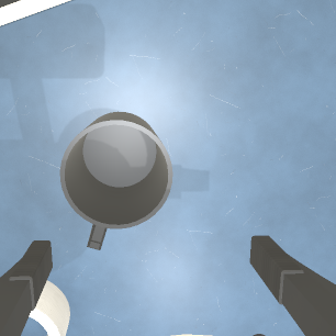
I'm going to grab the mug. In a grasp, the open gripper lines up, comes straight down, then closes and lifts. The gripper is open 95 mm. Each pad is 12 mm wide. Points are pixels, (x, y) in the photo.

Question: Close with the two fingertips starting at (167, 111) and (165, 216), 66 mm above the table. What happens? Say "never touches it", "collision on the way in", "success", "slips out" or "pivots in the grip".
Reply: slips out
